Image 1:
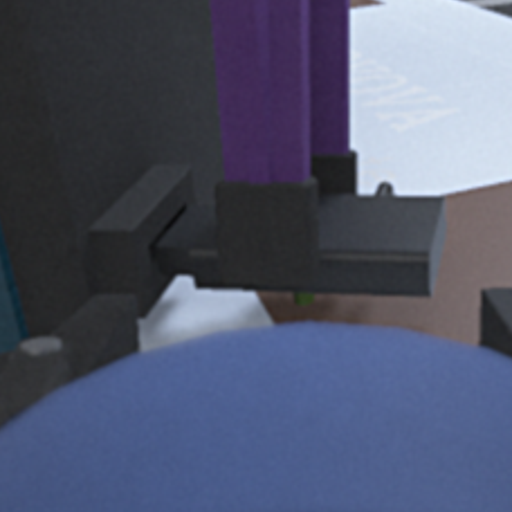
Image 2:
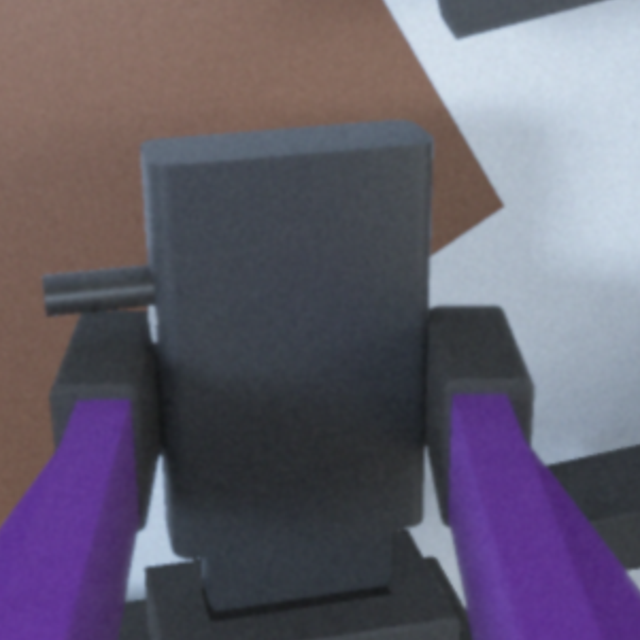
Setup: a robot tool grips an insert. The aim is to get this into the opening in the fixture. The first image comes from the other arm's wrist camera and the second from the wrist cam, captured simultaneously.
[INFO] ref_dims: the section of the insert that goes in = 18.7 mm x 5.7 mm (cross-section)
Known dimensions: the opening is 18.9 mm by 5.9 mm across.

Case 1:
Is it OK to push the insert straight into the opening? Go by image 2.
Yes. It's lined up and straight, so slide it straight in.
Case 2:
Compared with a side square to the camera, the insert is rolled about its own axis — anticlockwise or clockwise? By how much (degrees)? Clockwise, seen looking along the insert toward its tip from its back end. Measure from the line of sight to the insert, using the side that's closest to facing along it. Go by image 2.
anticlockwise, 12 deg
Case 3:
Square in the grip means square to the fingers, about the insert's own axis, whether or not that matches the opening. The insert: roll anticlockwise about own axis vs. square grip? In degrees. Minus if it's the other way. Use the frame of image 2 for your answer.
+13
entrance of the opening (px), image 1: (170, 238)
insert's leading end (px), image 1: (175, 238)
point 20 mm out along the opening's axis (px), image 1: (277, 240)
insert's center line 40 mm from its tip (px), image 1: (398, 243)
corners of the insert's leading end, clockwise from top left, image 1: (190, 205), (194, 231), (160, 274), (155, 246)
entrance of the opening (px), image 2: (295, 590)
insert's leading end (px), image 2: (295, 581)
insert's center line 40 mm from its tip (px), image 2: (288, 214)
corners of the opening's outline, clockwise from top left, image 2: (200, 587), (376, 560), (392, 594), (209, 622)
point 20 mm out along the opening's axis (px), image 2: (292, 419)
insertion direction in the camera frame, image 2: [0.02, 0.93, 0.37]
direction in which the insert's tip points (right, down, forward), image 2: [0.02, 0.93, 0.37]
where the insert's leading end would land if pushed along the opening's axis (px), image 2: (295, 590)
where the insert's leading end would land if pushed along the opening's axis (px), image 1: (170, 238)
